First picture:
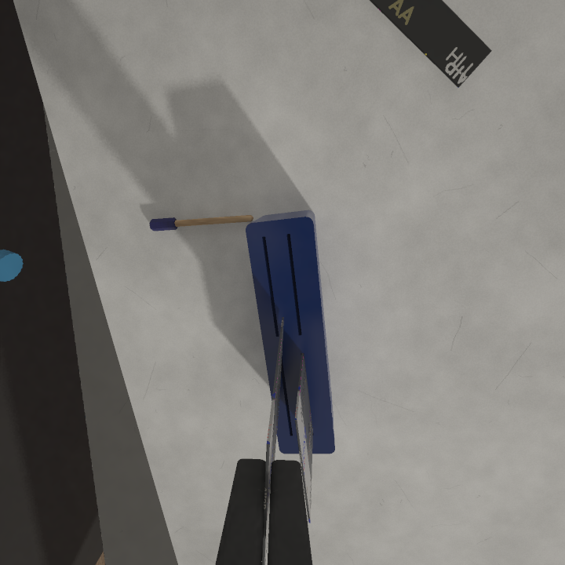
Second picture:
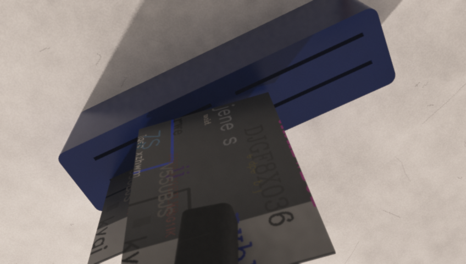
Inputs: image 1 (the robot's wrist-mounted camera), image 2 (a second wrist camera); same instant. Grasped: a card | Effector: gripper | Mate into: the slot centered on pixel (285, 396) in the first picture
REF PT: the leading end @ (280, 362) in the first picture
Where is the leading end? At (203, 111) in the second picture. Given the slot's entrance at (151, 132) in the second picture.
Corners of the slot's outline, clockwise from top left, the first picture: (278, 355), (281, 355), (292, 435), (289, 435)
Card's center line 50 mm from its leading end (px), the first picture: (274, 429)
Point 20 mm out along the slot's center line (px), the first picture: (282, 421)
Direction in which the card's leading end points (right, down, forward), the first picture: [0.06, -0.28, 0.96]
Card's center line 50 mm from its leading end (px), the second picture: (212, 188)
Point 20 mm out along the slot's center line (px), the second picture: (147, 157)
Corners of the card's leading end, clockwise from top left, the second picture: (142, 128), (264, 92), (265, 94), (143, 129)
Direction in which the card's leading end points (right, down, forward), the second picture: [-0.11, -0.51, 0.85]
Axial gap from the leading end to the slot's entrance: 2.3 mm
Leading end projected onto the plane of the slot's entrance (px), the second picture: (203, 109)
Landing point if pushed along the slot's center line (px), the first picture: (281, 360)
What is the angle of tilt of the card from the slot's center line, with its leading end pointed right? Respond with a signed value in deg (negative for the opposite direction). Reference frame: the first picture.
-3
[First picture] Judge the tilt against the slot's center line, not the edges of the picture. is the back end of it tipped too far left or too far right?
right
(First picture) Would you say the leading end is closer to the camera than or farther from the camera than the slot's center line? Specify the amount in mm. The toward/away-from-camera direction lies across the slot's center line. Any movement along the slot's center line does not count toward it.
Closer, 22.8 mm
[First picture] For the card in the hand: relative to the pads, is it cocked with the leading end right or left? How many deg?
Right, 3°
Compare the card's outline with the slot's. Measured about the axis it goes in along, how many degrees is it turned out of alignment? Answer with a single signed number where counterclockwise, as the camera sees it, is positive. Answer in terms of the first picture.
-10 degrees
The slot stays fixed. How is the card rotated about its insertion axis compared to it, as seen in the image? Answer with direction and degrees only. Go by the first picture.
clockwise 10 degrees
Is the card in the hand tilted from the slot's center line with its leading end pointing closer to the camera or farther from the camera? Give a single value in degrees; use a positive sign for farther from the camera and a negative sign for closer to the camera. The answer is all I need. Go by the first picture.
1
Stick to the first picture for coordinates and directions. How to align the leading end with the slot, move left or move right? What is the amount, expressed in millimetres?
Right, 6.3 mm
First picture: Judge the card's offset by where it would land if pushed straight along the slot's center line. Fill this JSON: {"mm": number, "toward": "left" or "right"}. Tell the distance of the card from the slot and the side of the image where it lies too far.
{"mm": 6.3, "toward": "left"}
